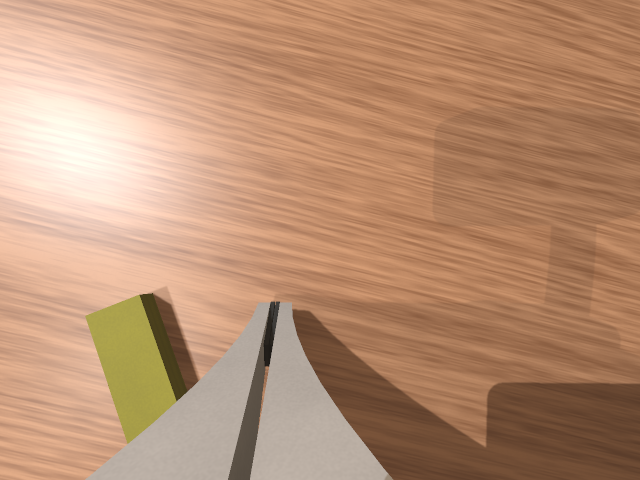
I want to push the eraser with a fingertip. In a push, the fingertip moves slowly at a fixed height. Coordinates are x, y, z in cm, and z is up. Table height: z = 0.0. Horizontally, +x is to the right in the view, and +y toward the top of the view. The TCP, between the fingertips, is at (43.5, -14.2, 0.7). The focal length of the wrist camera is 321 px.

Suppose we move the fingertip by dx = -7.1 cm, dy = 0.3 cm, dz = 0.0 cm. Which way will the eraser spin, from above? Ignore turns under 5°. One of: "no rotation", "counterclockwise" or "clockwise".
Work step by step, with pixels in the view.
The push goes from (275, 311) to (96, 304).
In the view, it goes mostly left.
The center of mass is at (142, 366).
The push's line passes above the center of mass.
Pushing left, above the center of mass, turns it counterclockwise.
Answer: counterclockwise
